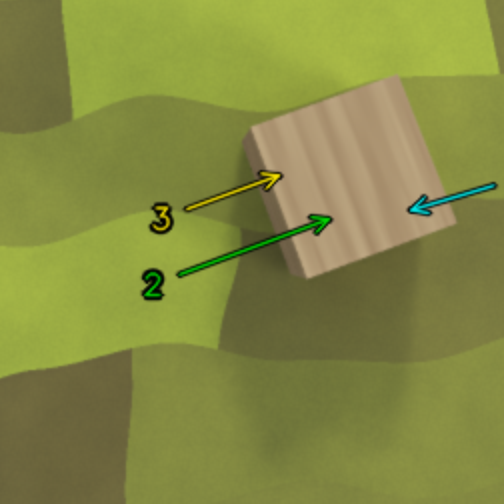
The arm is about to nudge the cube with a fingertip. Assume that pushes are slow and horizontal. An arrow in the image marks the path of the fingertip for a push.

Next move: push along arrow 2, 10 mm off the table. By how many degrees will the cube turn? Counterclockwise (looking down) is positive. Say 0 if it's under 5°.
28

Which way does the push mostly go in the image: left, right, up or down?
right

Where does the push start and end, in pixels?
From (179, 274) to (328, 219)
